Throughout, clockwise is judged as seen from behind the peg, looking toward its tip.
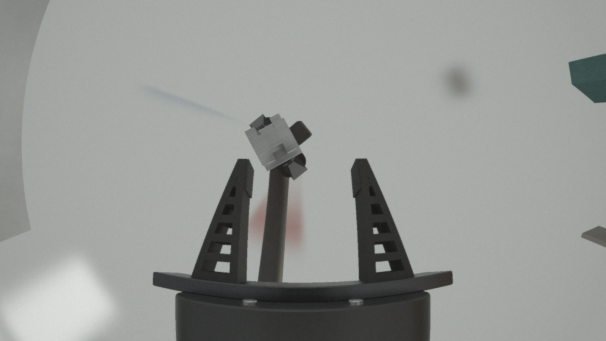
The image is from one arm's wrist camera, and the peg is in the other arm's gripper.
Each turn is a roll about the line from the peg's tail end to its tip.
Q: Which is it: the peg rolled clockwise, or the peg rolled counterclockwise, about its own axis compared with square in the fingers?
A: Counterclockwise
